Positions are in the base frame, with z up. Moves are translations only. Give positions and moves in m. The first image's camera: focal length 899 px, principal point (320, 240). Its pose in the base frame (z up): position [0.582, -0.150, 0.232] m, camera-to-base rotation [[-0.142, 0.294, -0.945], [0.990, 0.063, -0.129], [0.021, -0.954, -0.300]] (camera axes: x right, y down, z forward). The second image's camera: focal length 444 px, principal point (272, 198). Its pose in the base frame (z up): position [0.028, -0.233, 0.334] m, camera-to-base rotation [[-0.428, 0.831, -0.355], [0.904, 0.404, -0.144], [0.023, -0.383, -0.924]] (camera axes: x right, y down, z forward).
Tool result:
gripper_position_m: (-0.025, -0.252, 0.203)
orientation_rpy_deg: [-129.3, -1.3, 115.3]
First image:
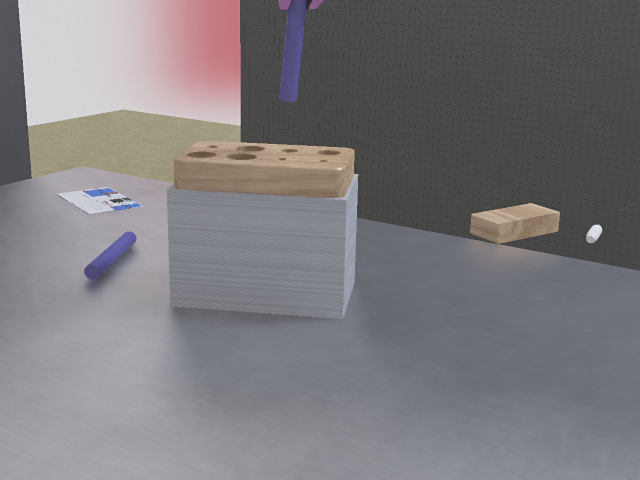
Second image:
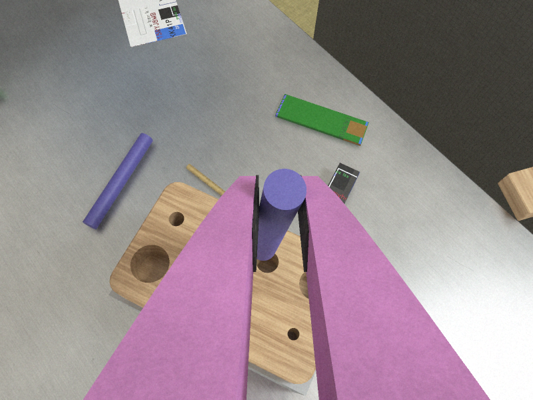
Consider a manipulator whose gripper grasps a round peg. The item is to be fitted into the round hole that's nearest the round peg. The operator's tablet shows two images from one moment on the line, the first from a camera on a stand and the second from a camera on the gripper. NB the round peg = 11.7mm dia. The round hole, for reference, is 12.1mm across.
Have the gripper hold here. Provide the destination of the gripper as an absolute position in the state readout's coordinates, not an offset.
(-0.025, -0.252, 0.203)

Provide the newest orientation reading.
[-129.3, -1.3, 115.3]
